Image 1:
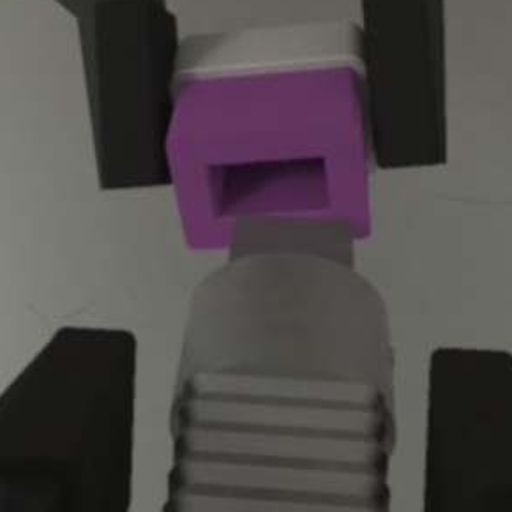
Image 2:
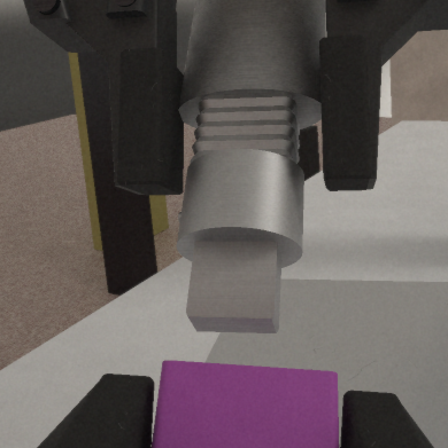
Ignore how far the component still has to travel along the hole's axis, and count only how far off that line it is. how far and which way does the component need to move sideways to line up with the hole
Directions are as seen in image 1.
3.0 mm left
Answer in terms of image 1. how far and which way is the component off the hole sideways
3.0 mm right
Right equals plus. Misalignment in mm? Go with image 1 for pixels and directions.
3.0 mm
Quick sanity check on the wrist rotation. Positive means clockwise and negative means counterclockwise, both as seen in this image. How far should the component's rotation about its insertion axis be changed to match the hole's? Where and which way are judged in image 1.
-9°
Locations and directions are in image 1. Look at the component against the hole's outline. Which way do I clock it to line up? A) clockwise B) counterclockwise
B
